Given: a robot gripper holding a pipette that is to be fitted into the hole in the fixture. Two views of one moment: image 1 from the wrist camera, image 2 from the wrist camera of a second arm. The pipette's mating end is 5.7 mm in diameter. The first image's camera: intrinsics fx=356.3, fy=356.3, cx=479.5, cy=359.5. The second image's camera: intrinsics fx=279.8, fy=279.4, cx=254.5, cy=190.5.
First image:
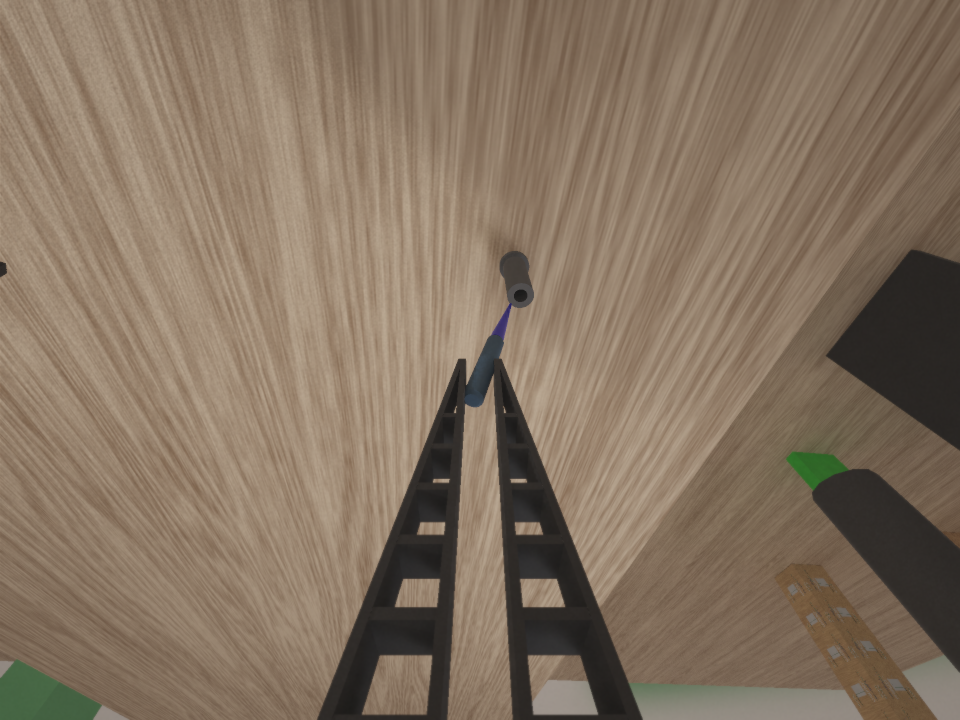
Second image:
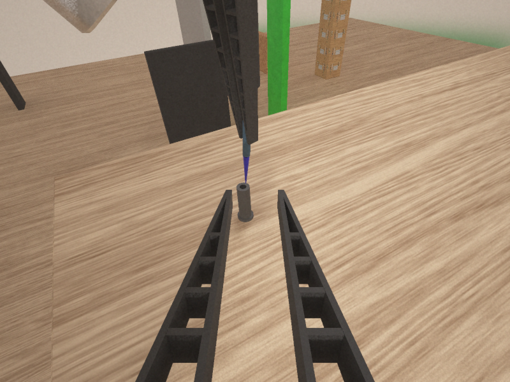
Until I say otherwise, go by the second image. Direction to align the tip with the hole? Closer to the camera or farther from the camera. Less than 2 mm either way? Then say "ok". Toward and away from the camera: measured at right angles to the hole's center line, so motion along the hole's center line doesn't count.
farther
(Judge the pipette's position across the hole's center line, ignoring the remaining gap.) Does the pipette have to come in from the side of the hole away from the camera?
No
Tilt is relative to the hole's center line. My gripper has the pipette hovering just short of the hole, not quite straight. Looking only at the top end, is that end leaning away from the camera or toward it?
Toward the camera.
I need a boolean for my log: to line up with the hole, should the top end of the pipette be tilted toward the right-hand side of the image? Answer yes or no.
no
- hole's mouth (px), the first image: (520, 295)
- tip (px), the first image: (510, 304)
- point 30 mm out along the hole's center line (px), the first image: (527, 326)
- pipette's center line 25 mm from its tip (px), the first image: (501, 327)
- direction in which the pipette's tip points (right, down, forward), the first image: [0.22, -0.51, 0.83]
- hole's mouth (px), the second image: (243, 186)
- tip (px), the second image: (245, 182)
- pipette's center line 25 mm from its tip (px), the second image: (246, 165)
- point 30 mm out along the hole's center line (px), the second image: (240, 161)
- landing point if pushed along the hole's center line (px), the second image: (246, 189)
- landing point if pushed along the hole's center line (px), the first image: (509, 296)
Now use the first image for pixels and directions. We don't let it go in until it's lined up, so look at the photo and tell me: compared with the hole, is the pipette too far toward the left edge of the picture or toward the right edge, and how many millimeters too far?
Toward the left edge, 5.4 mm
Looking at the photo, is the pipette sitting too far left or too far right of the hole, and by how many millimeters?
Too far left, 5.4 mm
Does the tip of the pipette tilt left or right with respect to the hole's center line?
right
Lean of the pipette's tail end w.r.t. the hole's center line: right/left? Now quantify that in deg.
12° left
